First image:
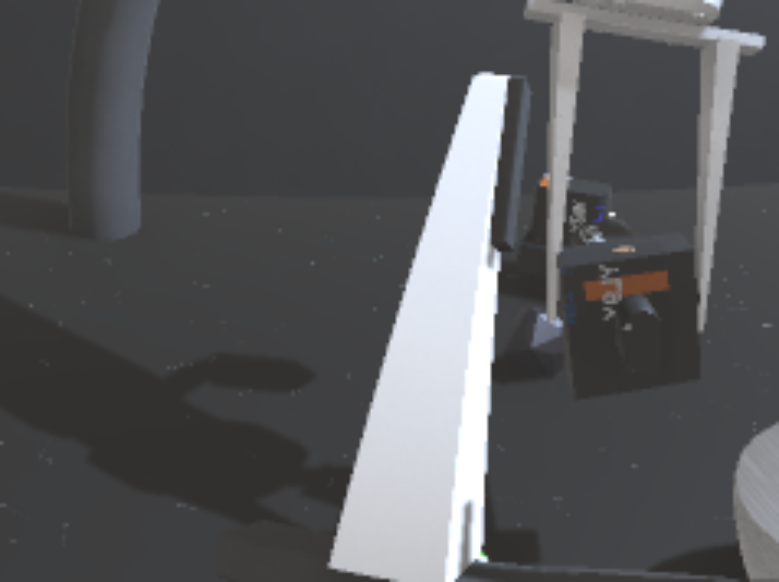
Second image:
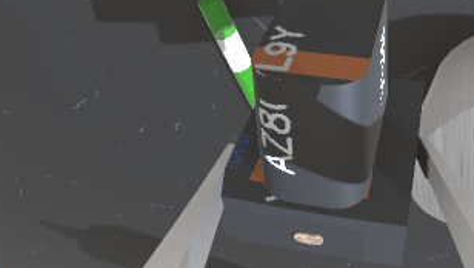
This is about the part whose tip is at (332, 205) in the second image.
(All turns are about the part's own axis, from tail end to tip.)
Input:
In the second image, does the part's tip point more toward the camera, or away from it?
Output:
Away
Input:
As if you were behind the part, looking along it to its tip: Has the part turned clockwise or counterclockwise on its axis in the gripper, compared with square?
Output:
Clockwise
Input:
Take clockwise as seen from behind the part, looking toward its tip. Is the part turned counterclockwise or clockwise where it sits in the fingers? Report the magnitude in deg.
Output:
14 deg clockwise
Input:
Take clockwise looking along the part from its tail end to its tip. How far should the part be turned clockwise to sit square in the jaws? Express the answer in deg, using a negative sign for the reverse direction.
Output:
-14
